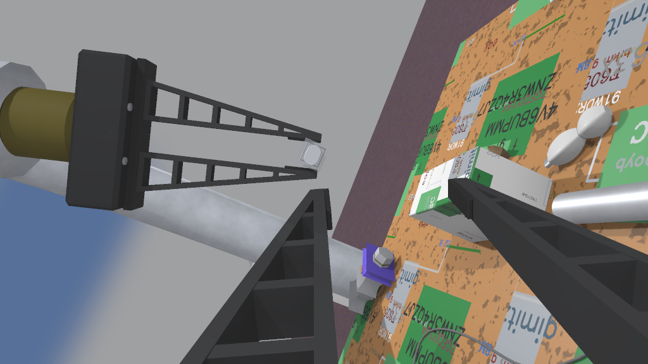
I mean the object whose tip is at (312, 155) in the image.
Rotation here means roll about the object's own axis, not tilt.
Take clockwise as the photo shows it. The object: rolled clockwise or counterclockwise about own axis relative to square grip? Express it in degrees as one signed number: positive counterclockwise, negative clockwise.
-17
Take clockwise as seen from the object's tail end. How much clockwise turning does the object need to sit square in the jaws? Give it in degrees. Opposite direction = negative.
17
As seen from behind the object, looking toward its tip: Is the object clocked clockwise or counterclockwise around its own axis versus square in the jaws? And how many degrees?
17 degrees counterclockwise
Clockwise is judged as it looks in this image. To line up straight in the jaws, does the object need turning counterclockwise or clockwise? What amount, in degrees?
17 degrees counterclockwise
